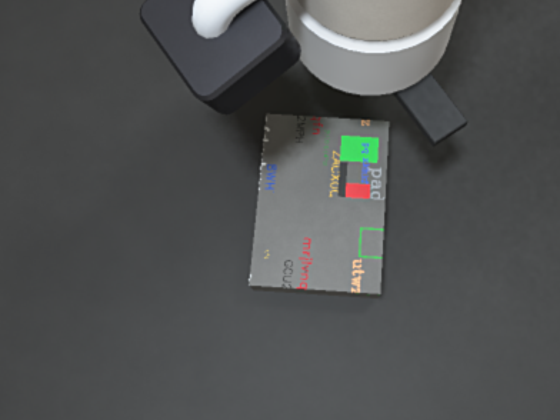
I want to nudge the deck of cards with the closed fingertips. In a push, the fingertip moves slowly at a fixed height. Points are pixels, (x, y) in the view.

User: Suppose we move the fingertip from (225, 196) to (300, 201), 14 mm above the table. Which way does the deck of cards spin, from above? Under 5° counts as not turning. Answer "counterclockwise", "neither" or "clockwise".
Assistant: neither
